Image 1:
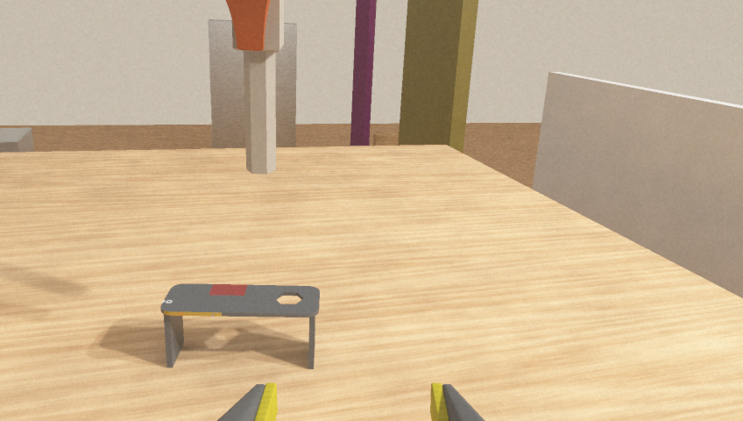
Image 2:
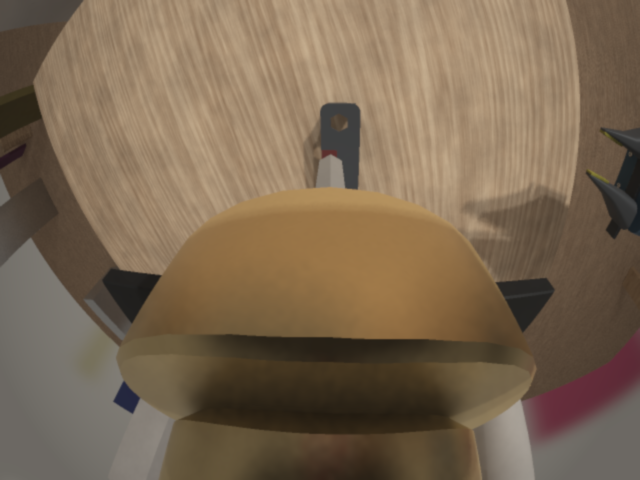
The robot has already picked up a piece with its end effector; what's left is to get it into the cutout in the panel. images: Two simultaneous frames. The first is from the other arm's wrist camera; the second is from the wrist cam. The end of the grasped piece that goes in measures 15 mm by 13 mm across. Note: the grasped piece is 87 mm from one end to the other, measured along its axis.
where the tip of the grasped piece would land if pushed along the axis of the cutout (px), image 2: (338, 139)
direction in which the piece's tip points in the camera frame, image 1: [-0.06, 0.92, 0.40]
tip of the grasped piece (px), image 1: (261, 169)
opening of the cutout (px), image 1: (289, 297)

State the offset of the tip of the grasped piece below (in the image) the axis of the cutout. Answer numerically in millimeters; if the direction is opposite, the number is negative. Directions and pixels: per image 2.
14.8

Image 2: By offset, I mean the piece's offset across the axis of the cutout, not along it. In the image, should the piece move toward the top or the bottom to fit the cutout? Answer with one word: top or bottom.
top
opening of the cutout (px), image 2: (338, 122)
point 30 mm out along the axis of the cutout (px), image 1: (289, 247)
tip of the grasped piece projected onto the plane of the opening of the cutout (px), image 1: (261, 296)
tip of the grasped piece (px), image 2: (330, 166)
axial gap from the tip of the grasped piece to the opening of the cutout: 71.8 mm
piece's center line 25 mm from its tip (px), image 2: (330, 182)

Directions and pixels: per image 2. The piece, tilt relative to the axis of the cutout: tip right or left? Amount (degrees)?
left, 5°
